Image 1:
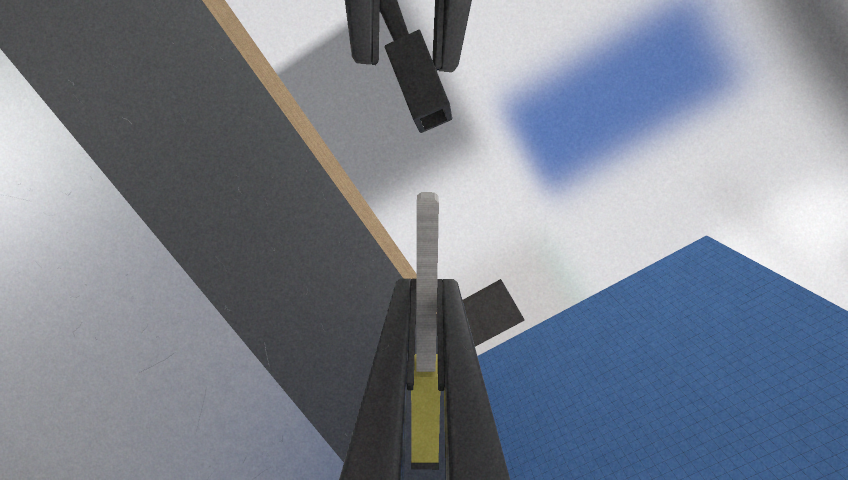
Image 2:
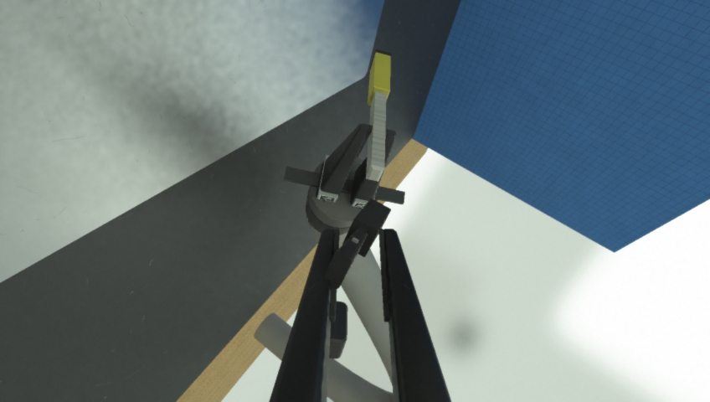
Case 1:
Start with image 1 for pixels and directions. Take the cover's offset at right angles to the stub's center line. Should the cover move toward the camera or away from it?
away
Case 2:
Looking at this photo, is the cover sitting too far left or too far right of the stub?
It's sitting too far right.
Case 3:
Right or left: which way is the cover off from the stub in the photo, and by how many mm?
Right, 2 mm
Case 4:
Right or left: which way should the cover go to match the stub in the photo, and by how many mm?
Left, 2 mm
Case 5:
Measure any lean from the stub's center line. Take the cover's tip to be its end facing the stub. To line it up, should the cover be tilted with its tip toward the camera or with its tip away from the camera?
Tilt it 24° with its tip away from the camera.
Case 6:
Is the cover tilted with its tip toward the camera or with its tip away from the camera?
It's tilted 24° with its tip toward the camera.
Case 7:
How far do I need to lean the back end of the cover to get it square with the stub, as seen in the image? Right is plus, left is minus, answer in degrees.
22°
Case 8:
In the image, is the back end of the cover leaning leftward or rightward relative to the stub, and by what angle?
Leftward, 22°
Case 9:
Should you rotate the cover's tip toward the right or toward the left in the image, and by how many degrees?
Toward the left, 22°
